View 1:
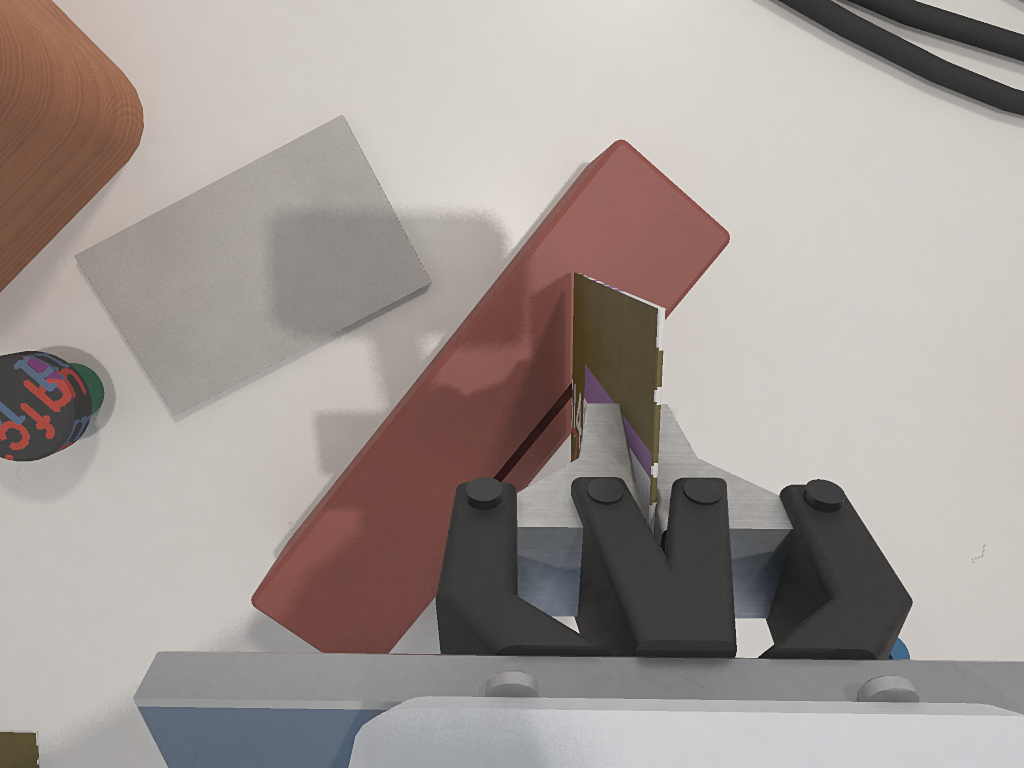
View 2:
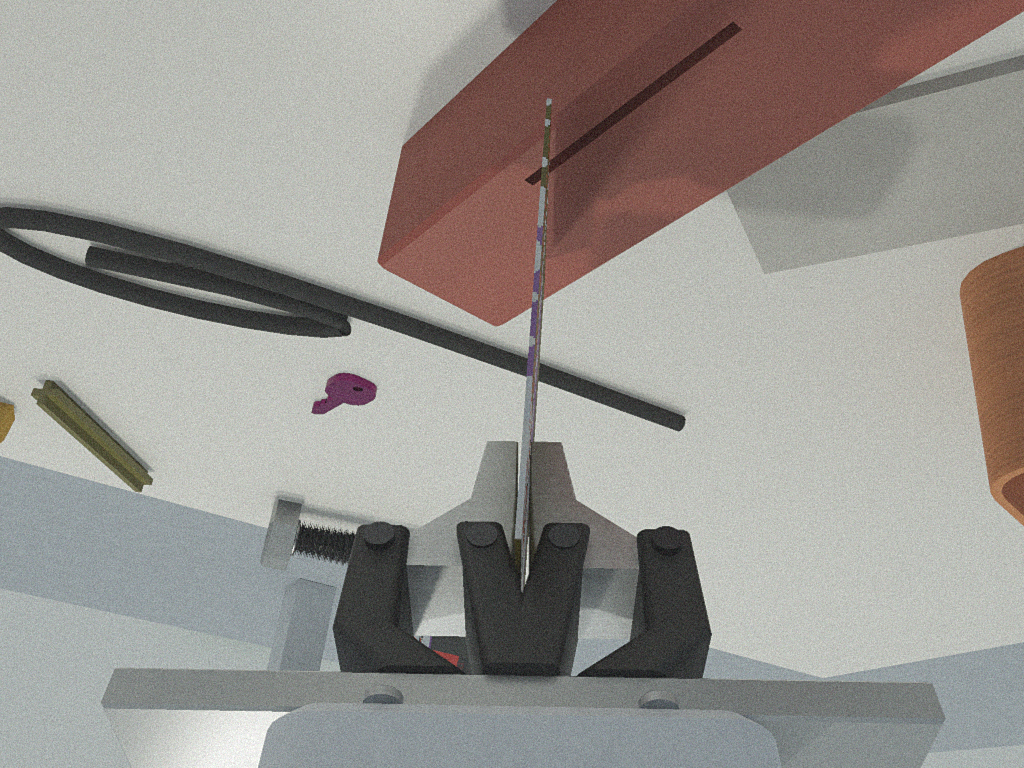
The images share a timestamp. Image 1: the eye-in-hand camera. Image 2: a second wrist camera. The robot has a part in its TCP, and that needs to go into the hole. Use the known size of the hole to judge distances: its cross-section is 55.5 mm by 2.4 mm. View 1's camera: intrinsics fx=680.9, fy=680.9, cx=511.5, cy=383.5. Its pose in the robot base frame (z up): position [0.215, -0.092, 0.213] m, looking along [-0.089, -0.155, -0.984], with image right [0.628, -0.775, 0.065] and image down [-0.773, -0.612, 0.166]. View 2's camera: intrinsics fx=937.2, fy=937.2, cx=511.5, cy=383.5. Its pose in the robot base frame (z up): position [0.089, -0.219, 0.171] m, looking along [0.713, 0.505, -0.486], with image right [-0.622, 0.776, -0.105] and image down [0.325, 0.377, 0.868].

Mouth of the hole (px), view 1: [519, 453]
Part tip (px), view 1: [573, 380]
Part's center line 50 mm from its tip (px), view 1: [606, 437]
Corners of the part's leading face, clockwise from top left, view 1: [573, 277], [577, 277], [573, 476], [570, 476]
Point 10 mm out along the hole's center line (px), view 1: [522, 464]
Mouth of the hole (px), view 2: [621, 113]
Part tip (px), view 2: [545, 201]
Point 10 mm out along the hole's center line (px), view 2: [618, 152]
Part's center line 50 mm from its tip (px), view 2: [531, 409]
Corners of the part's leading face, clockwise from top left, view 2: [546, 103], [551, 104], [544, 278], [541, 278]
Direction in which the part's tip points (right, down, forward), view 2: [0.07, -0.85, 0.53]
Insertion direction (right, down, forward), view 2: [0.10, -0.87, 0.49]
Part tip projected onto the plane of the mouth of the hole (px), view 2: [548, 180]
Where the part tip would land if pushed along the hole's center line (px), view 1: [570, 376]
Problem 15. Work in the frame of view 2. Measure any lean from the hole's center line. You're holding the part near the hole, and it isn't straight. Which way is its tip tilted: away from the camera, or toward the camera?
away
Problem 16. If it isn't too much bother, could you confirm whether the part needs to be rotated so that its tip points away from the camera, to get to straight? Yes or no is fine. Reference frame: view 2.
No
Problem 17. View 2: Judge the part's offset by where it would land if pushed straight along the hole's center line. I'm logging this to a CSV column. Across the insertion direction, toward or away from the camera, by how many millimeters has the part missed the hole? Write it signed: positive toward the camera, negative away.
-20
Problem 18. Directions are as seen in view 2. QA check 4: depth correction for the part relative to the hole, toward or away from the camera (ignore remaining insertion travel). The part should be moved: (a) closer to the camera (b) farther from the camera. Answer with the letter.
a
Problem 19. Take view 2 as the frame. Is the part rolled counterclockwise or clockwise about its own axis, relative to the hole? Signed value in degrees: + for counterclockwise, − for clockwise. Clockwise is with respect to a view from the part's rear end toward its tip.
39
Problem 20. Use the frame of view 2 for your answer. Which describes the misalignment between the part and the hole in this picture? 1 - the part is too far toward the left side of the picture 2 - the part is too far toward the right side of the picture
1
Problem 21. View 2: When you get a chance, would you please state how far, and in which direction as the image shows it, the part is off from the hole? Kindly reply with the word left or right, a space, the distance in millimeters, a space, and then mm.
left 13 mm
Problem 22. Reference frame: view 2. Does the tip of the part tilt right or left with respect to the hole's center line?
Left
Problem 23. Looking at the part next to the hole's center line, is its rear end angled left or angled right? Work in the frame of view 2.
Right
